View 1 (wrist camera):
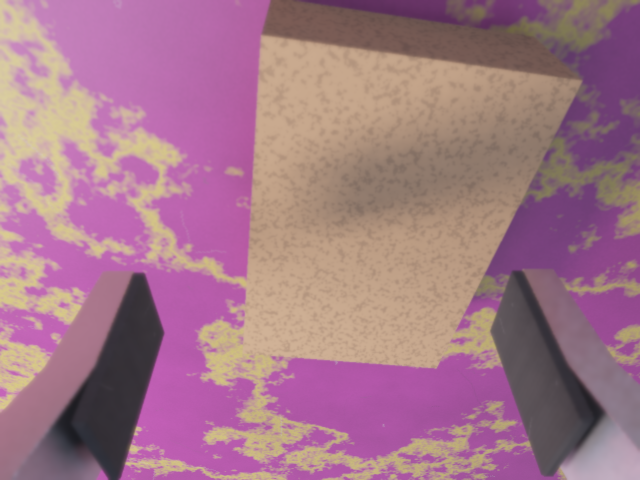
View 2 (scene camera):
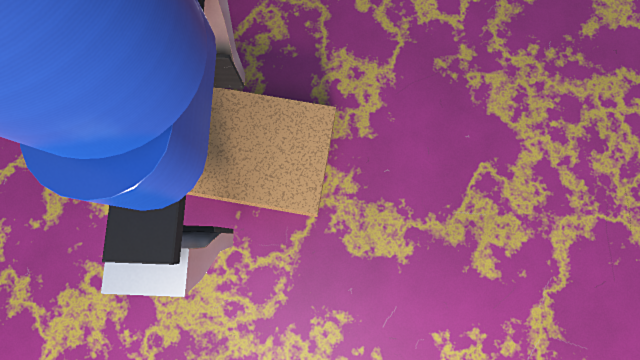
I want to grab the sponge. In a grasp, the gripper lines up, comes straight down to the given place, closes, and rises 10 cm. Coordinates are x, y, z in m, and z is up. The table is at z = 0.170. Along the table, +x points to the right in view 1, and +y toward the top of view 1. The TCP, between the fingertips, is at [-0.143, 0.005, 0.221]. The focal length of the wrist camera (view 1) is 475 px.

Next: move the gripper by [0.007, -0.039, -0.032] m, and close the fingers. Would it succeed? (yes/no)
yes

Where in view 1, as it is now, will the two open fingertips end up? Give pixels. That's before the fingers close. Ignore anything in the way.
[230, 310] and [460, 309]
